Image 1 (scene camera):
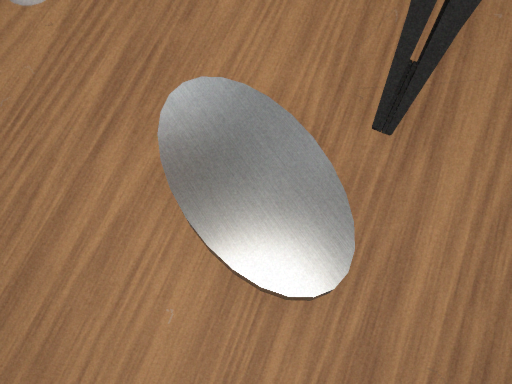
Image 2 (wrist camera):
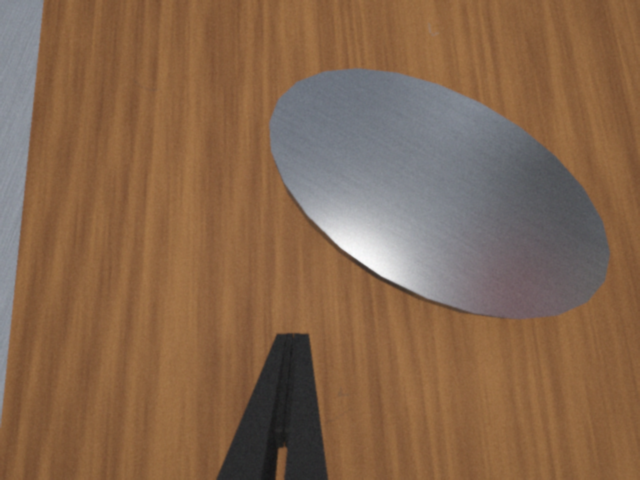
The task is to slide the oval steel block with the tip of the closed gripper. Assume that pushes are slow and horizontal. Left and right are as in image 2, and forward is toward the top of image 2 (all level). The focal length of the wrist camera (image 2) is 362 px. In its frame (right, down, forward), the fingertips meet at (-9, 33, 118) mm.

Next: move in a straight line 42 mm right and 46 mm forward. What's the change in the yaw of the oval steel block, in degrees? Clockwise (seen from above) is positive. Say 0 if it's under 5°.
0

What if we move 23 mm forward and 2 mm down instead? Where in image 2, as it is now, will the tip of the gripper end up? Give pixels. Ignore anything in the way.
(295, 270)
